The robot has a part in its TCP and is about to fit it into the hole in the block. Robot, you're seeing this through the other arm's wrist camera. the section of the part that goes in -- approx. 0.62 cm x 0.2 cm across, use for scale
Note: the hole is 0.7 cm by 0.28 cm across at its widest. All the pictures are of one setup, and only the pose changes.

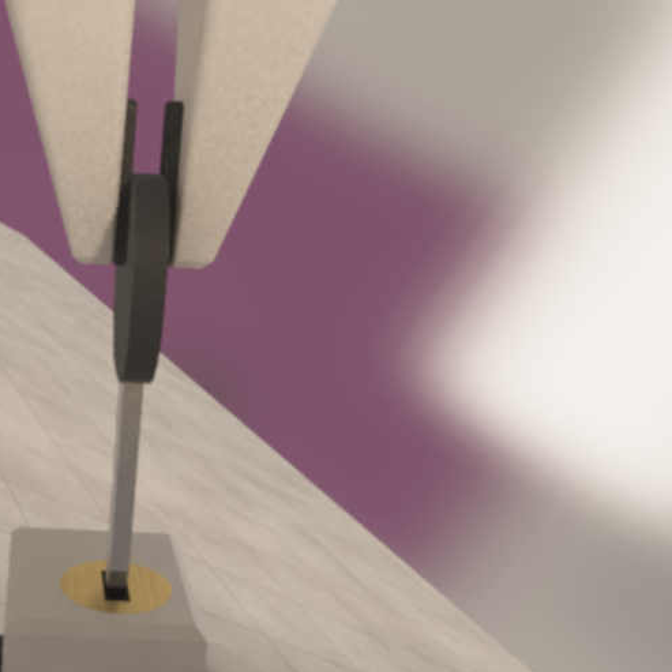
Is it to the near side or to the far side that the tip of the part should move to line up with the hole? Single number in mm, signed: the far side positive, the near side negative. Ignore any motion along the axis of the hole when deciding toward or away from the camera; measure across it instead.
0
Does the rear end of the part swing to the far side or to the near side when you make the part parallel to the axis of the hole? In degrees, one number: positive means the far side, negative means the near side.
0
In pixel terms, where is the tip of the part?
(115, 582)

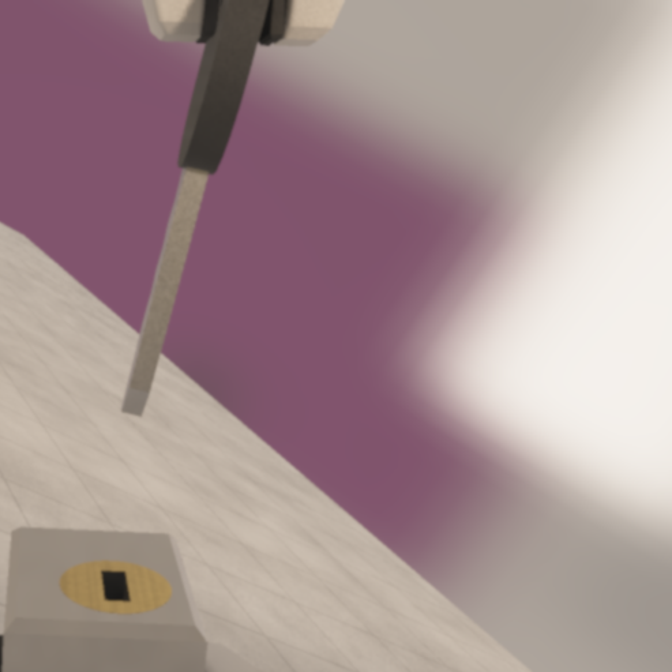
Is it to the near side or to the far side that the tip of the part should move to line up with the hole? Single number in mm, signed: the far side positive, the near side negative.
5
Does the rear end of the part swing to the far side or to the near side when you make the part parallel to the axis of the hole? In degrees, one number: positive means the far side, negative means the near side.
-3
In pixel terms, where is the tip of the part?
(131, 412)

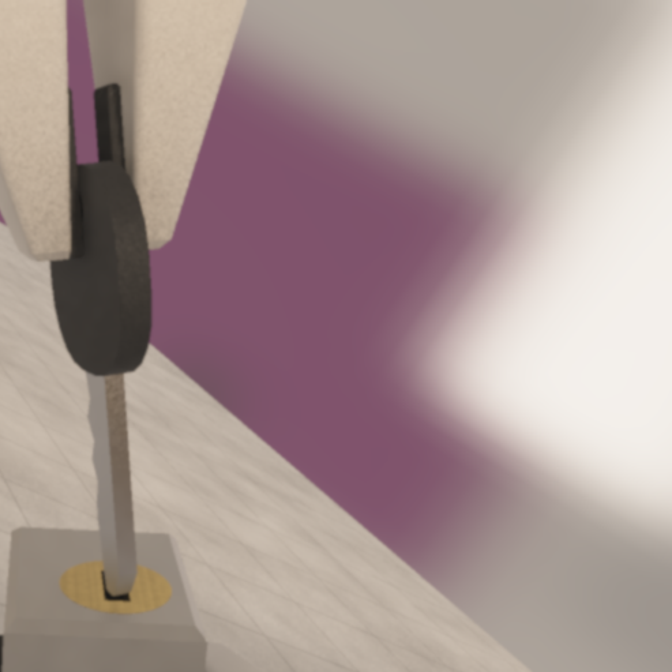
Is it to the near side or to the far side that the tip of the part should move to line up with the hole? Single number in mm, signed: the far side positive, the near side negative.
4
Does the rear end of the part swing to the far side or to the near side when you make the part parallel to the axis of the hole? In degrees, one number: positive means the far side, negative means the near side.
-3
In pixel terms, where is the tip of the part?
(118, 590)

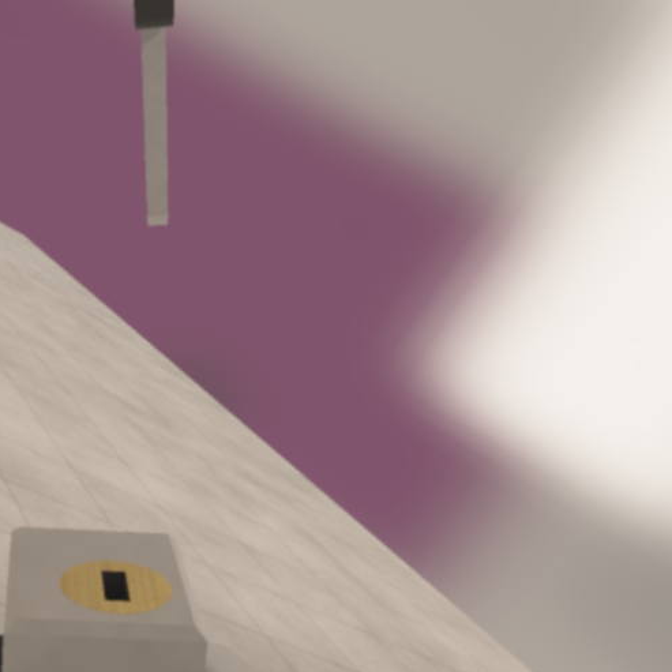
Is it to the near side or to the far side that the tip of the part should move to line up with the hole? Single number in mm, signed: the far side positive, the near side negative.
-6
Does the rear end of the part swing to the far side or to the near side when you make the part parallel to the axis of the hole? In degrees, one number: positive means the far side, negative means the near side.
34
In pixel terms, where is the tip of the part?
(157, 219)

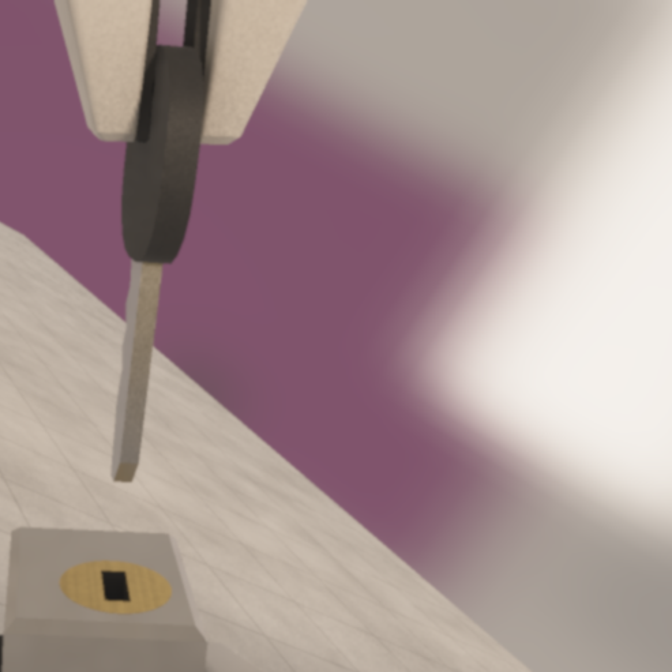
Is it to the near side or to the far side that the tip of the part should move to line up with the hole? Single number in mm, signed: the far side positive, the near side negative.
-1
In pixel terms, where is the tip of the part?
(121, 478)

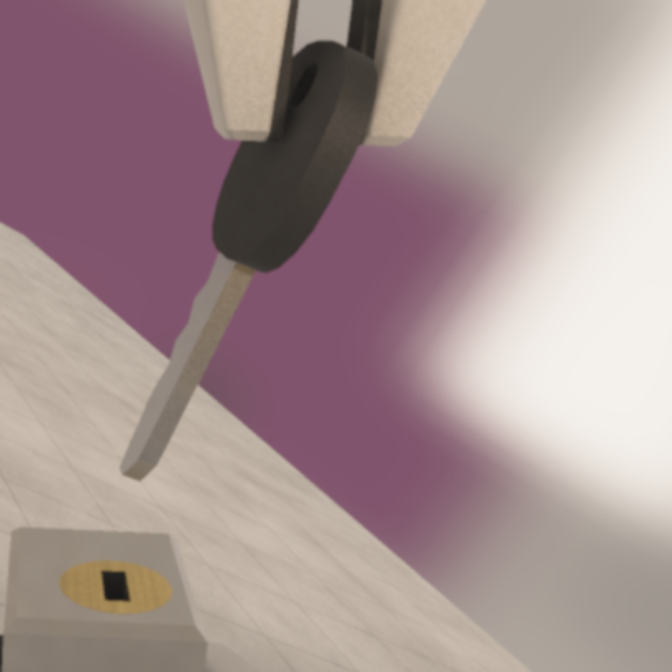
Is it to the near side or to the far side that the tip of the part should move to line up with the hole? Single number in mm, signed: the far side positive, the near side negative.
5
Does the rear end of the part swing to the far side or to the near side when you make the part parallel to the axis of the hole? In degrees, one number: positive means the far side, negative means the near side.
0
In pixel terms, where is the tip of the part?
(129, 474)

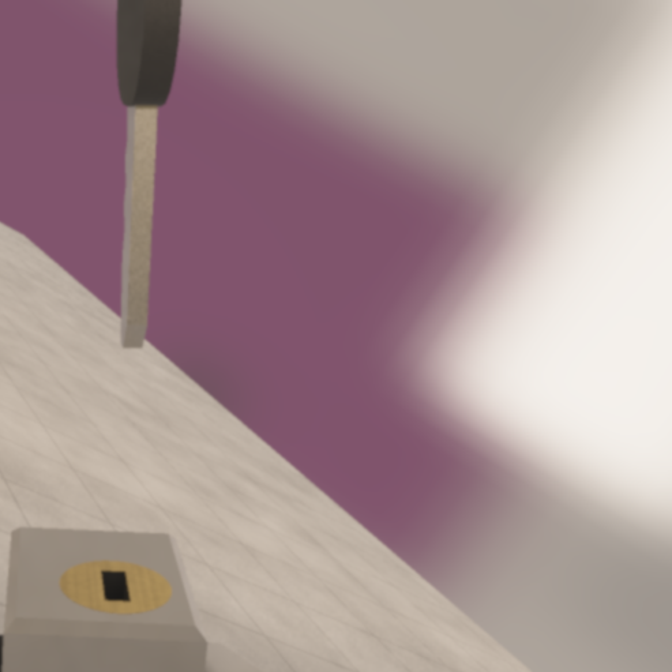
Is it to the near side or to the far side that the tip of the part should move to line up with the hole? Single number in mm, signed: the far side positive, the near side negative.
-1
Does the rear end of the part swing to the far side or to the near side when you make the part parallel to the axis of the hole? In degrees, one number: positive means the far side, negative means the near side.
3
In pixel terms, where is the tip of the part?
(131, 345)

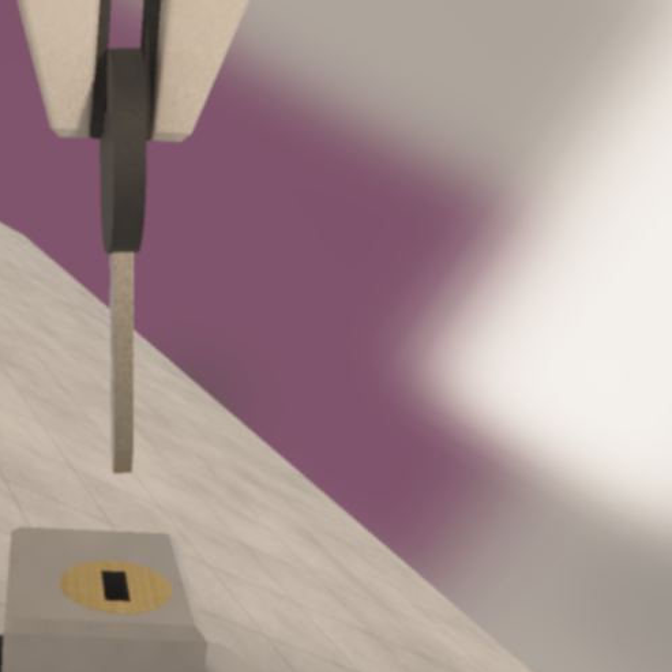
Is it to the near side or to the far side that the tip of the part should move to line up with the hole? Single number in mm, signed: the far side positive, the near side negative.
-3
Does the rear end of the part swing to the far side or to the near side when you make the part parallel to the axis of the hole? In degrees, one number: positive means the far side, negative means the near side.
-6
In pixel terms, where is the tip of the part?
(121, 471)
